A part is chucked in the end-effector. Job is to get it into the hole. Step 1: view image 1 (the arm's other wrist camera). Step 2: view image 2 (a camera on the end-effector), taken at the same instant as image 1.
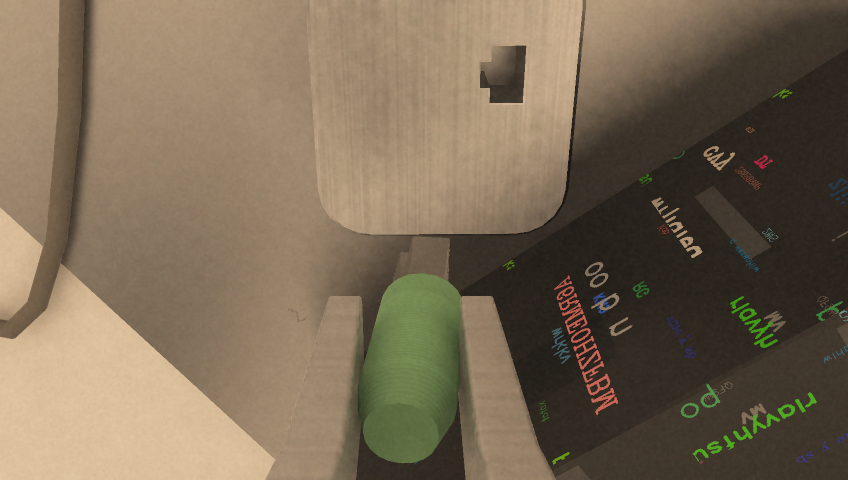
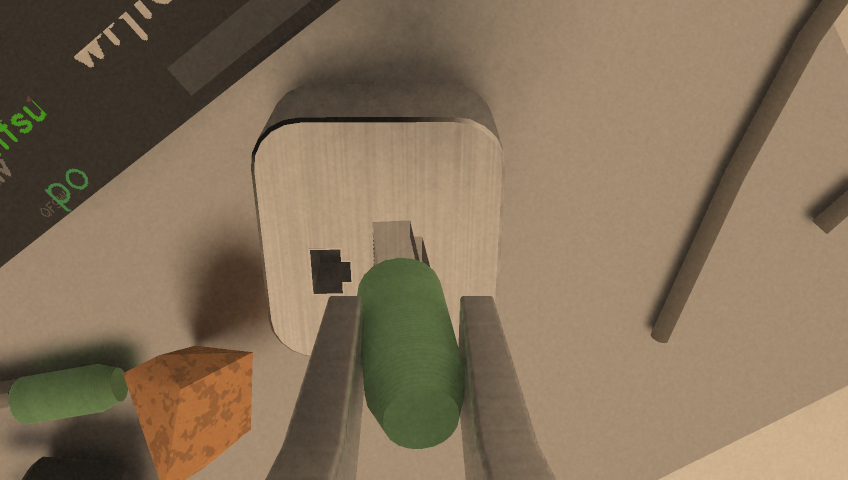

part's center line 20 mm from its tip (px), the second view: (402,310)

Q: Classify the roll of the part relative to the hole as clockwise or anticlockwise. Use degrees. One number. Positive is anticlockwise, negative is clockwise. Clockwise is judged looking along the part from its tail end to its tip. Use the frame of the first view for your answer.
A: 0

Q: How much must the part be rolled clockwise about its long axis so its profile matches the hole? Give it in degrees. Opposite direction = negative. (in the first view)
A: 0
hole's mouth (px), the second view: (326,272)
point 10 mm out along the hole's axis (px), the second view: (322,294)
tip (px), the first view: (430,265)
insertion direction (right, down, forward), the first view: [-0.01, -0.45, 0.89]

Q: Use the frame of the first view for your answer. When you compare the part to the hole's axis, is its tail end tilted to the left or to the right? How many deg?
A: 6° left

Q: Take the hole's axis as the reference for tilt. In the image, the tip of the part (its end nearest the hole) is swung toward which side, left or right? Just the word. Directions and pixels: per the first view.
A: right

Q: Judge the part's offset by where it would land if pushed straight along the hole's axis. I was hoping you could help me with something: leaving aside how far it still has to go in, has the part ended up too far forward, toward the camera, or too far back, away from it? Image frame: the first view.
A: back

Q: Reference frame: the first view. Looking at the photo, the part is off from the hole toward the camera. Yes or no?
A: No
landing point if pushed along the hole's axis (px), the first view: (427,188)
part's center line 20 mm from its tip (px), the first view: (419,325)
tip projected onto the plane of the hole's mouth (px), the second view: (395,171)
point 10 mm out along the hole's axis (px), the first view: (513,87)

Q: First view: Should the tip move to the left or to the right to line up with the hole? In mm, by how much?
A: 22.1 mm right
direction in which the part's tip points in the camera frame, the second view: [-0.12, -0.46, 0.88]
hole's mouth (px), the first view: (507,74)

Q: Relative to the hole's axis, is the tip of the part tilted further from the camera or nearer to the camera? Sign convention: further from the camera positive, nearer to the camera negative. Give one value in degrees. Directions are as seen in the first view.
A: 1

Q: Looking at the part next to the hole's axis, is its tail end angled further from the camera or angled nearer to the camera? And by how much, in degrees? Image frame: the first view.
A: 1° nearer
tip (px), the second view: (391,249)
